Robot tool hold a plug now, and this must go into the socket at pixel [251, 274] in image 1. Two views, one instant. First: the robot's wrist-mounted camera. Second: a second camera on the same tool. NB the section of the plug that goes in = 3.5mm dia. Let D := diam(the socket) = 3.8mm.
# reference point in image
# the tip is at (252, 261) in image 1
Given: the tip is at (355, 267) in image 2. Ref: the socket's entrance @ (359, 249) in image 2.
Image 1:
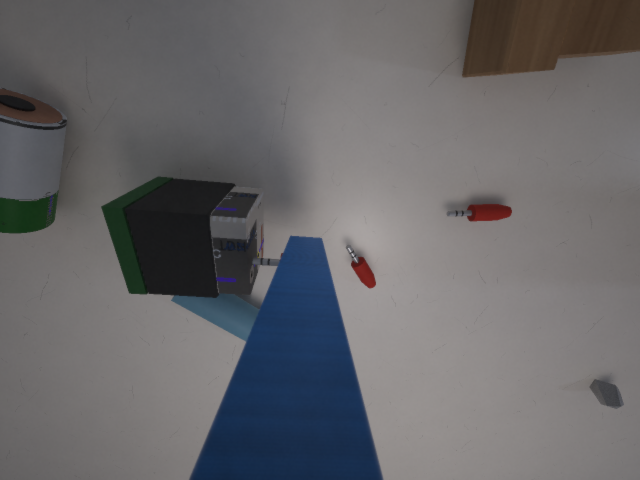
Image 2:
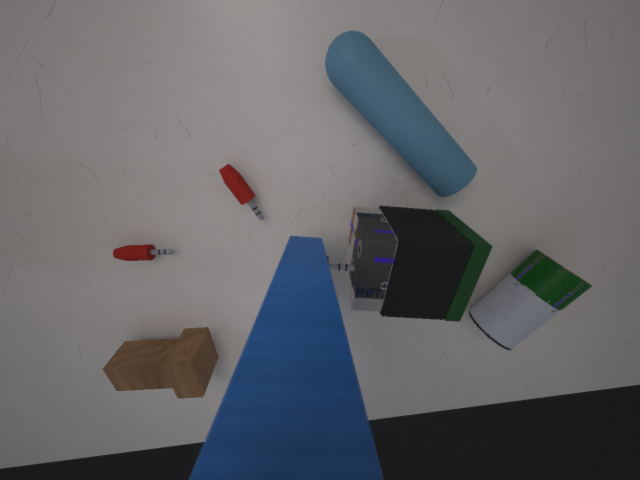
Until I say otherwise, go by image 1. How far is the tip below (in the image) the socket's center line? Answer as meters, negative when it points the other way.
-0.0066

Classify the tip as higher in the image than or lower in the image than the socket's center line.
Higher

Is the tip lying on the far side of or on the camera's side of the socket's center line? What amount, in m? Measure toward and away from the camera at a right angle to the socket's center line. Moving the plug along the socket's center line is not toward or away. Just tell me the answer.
Camera's side, 0.0074 m

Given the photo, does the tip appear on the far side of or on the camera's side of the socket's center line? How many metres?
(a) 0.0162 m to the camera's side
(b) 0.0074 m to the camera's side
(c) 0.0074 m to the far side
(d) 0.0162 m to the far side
b
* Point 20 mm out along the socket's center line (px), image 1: (290, 276)
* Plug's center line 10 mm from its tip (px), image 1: (272, 262)
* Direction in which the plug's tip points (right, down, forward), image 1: [-1.00, -0.07, -0.05]
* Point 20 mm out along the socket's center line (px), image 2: (319, 246)
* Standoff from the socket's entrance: 0.0011 m
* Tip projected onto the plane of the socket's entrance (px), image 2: (357, 267)
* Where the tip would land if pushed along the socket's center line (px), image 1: (250, 260)
